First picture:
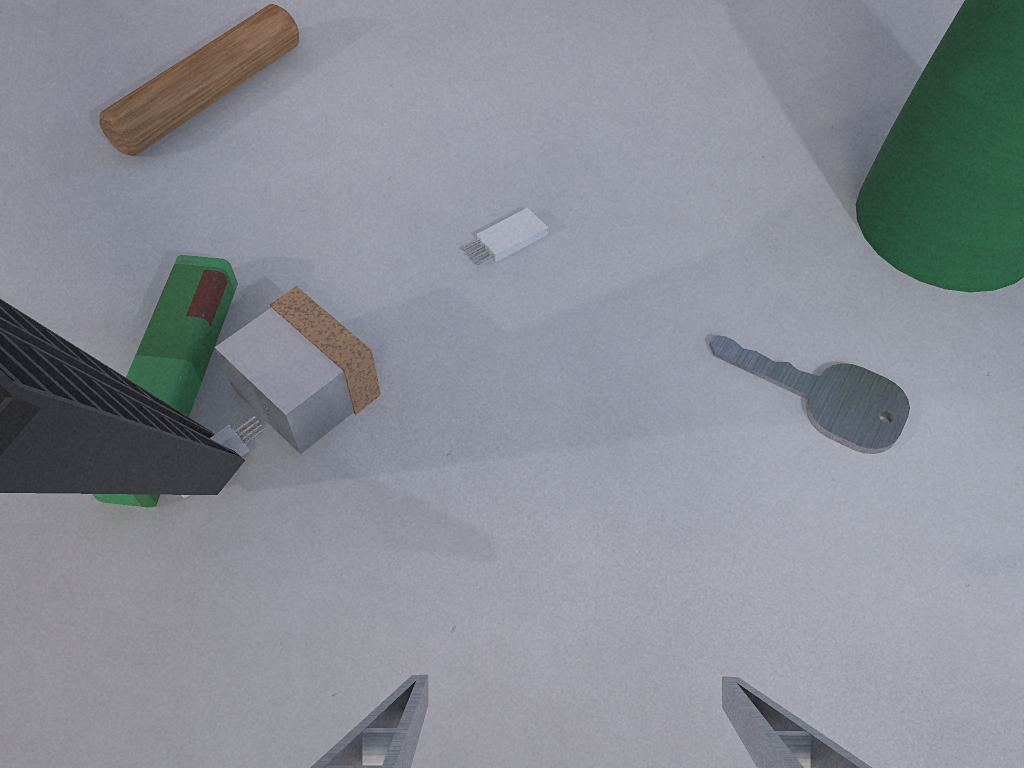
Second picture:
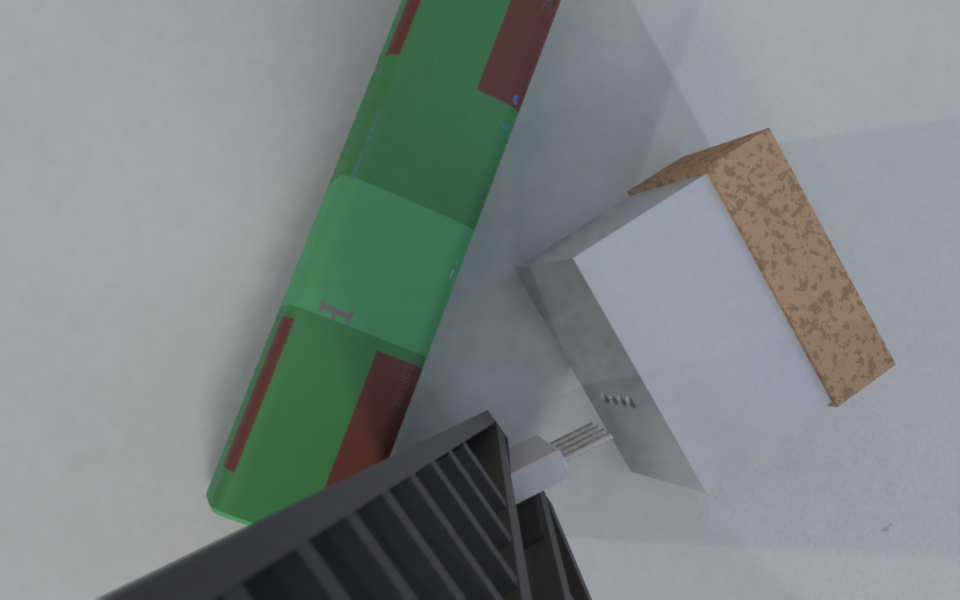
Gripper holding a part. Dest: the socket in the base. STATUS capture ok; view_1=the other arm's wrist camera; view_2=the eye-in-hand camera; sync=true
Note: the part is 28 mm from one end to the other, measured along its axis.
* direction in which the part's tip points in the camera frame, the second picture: [0.89, -0.42, 0.15]
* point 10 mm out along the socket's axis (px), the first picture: [237, 432]
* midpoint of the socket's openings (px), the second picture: [617, 400]
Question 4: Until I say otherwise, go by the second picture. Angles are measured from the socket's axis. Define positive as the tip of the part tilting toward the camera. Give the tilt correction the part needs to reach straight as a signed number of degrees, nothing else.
-5.6
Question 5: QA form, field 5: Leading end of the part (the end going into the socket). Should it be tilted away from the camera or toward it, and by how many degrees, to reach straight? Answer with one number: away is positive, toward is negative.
5.6°
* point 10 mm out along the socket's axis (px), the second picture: [553, 444]
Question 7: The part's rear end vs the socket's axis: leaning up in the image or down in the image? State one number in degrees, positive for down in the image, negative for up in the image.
-7.7
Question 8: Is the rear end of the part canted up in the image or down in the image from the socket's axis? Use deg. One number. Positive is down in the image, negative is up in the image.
-7.7
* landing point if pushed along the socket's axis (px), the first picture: [270, 414]
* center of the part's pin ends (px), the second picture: [601, 430]
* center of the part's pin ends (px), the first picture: [259, 422]
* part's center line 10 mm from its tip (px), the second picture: [529, 466]
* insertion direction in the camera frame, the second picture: [0.82, -0.51, 0.26]
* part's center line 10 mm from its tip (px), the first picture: [229, 445]
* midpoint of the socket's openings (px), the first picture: [266, 410]
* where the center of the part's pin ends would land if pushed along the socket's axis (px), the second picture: [625, 413]
